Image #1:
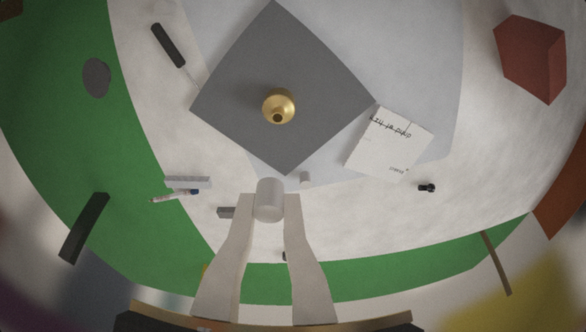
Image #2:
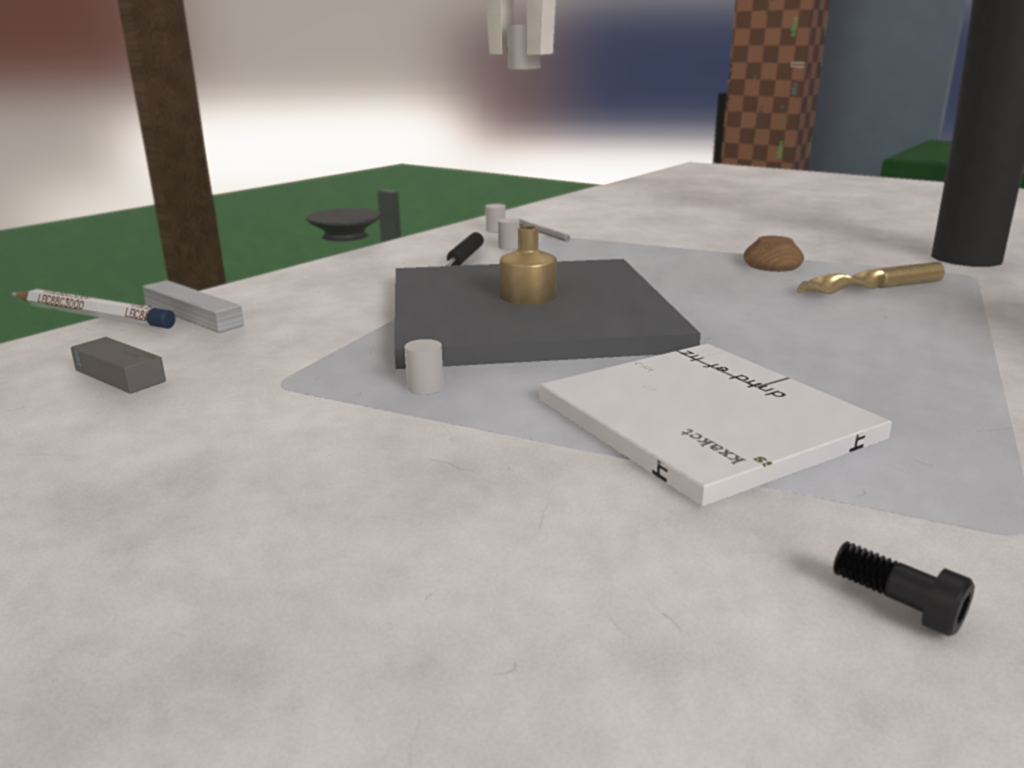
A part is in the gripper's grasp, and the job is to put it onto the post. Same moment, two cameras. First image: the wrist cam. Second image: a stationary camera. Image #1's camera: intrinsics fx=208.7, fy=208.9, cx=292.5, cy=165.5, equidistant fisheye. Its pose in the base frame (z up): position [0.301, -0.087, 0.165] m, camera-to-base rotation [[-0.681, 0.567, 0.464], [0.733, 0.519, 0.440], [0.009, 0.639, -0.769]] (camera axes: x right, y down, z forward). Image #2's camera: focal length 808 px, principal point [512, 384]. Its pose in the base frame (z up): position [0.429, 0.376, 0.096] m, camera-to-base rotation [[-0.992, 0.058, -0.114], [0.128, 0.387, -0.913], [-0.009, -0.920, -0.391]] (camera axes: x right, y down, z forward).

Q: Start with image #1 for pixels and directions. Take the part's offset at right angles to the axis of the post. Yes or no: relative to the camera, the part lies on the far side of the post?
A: Yes
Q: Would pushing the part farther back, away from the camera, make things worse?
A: Yes
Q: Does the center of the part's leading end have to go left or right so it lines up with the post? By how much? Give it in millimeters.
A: left, 0.4 mm
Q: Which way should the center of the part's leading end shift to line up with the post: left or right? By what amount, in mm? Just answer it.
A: left, 0.4 mm
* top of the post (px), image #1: [277, 118]
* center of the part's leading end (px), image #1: [270, 186]
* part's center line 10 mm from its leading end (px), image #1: [269, 200]
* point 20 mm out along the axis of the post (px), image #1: [276, 129]
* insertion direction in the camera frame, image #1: [-0.01, -0.64, 0.77]
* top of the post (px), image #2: [528, 227]
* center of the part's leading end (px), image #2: [524, 68]
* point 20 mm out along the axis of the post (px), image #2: [528, 188]
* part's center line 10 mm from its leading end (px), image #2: [523, 46]
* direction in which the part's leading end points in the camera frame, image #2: [0.02, 0.91, 0.41]
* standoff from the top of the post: 77.8 mm
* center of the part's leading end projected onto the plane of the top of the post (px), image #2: [524, 228]
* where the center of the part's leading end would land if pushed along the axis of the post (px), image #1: [277, 121]
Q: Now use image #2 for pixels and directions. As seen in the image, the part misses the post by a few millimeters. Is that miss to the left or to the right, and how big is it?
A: To the left, 1.8 mm
